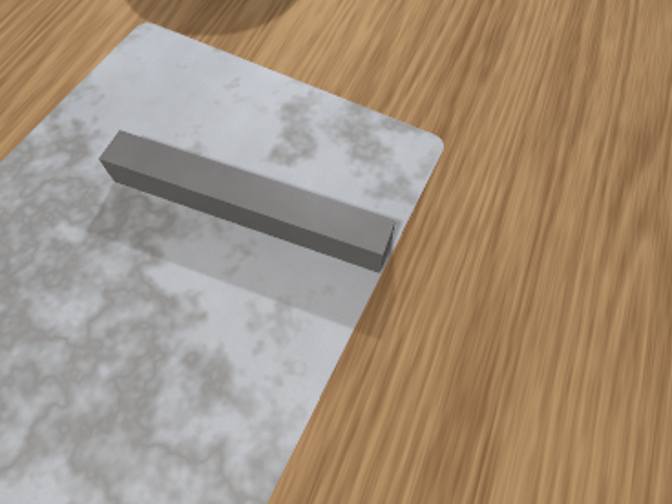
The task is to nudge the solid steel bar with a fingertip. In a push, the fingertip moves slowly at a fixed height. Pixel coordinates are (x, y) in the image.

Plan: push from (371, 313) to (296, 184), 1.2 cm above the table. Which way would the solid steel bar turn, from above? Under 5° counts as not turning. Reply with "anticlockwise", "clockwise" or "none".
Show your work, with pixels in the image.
In the image, it goes mostly up.
The center of mass is at (246, 199).
The push's line passes right of the center of mass.
Pushing up, right of the center of mass, turns it counterclockwise.
Answer: anticlockwise
